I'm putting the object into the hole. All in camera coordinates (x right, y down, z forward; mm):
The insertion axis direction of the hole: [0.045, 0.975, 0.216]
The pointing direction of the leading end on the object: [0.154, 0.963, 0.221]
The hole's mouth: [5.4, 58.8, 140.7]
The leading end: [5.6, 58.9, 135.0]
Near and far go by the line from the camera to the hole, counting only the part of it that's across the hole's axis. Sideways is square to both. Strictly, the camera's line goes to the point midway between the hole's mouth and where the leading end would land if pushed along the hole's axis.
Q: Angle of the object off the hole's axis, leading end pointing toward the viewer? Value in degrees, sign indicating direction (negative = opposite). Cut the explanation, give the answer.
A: -1

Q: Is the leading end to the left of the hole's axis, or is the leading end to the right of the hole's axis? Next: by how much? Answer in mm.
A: Right, 0.2 mm

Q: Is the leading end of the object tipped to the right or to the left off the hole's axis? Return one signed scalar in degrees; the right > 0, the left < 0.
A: 6

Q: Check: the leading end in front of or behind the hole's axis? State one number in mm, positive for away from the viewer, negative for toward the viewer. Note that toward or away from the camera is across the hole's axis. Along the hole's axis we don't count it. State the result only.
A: -5.6
